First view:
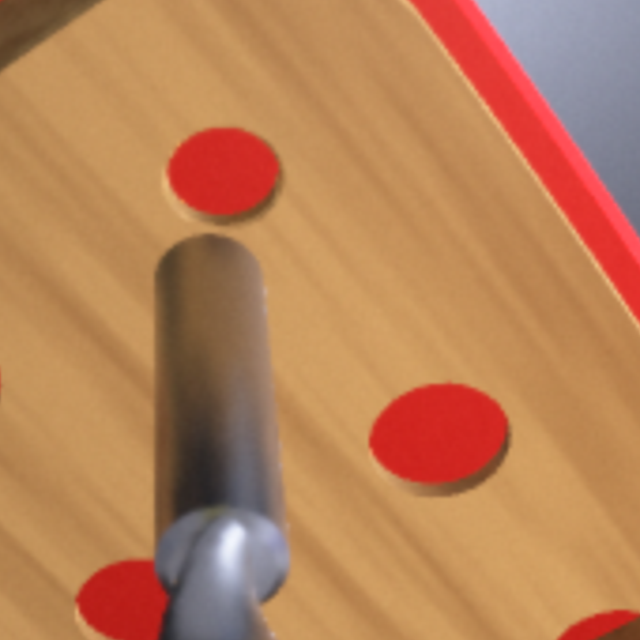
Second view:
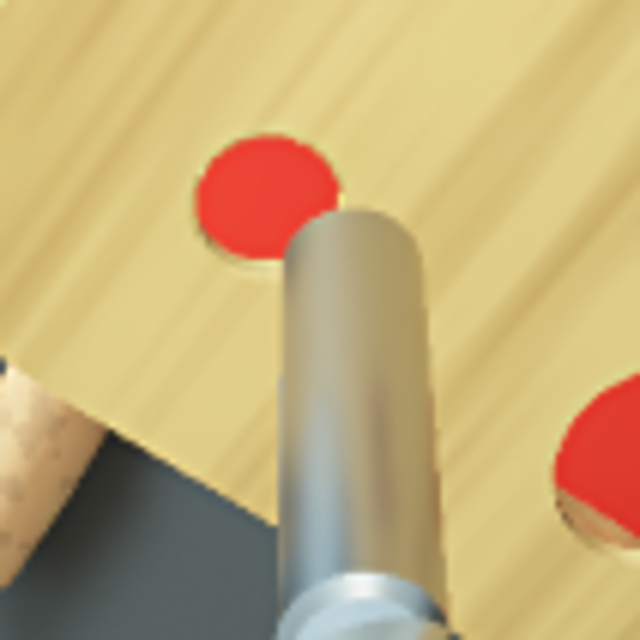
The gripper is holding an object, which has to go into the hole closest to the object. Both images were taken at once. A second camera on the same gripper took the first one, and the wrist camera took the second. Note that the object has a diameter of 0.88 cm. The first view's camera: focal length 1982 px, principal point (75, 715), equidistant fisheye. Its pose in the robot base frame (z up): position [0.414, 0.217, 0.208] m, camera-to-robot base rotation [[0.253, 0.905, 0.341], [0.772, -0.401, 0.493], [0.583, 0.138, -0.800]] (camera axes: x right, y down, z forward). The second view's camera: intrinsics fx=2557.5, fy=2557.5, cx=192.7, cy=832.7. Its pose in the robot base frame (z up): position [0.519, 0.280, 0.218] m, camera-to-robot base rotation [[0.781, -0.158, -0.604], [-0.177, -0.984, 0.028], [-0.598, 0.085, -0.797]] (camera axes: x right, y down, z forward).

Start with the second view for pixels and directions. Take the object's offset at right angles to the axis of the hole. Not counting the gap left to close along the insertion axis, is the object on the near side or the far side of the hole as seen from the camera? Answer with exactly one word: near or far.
far
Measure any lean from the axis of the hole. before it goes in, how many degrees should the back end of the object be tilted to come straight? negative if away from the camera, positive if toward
+2°
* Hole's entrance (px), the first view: (223, 179)
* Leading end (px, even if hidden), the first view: (208, 277)
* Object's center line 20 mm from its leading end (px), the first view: (215, 408)
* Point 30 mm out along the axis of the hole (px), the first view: (242, 388)
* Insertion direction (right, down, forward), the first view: [0.01, -0.71, 0.71]
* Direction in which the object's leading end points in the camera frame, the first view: [0.03, -0.65, 0.76]
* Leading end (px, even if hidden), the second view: (352, 266)
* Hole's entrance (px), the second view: (268, 208)
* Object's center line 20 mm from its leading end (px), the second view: (357, 442)
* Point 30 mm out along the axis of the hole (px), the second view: (296, 448)
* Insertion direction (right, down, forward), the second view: [-0.03, -0.63, 0.78]
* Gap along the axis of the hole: 8.2 mm
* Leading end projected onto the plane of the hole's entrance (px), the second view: (342, 207)
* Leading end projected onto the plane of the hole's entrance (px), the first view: (204, 225)
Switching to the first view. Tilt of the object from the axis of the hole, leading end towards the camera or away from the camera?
Away
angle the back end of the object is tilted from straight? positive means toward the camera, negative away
+4°
